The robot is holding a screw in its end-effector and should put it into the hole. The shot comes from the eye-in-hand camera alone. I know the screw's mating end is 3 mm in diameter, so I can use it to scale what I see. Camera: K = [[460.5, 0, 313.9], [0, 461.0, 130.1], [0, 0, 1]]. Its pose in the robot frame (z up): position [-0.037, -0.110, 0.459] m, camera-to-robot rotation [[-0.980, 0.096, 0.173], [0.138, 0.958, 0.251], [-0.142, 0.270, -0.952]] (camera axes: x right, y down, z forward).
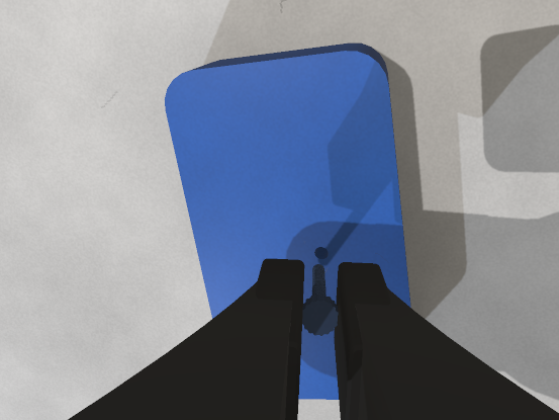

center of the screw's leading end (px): (318, 269)
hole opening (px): (321, 253)
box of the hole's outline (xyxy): [314, 247, 328, 259]
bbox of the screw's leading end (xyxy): [312, 263, 324, 275]
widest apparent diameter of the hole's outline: 14 px
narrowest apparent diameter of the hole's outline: 12 px
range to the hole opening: 11.3 cm
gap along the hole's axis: 1 mm
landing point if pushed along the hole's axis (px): (319, 266)

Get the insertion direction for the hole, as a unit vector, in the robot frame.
[0.00, 0.00, -1.00]

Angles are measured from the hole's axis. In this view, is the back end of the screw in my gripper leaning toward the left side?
No

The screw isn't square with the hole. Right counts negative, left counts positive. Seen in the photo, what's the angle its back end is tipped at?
-6°

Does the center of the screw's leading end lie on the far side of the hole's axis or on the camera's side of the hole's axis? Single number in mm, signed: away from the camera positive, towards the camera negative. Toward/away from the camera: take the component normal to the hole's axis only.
4

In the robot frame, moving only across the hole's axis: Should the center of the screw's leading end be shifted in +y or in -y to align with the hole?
-y

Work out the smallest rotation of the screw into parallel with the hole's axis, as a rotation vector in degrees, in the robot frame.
[-8, 10, 0]

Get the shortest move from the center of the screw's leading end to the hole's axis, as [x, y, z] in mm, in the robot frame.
[-1.1, -3.6, 0.0]

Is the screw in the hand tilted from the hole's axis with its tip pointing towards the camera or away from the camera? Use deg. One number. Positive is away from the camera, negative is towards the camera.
11

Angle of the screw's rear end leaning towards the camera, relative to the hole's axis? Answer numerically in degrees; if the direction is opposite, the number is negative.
11
